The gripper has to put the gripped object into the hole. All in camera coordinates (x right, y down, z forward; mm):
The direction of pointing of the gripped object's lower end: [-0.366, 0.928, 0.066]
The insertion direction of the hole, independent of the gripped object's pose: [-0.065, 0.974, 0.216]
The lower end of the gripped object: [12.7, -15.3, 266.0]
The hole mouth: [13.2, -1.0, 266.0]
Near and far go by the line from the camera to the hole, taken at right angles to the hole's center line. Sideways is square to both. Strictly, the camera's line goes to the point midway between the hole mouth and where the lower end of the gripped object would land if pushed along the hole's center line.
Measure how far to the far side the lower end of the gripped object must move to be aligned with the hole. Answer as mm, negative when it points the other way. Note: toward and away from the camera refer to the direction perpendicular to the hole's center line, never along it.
-3.0

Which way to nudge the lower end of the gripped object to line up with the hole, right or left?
right

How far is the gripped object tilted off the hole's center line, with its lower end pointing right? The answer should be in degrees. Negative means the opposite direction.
-17

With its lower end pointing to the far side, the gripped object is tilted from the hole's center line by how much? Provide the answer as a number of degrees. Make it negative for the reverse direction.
-9
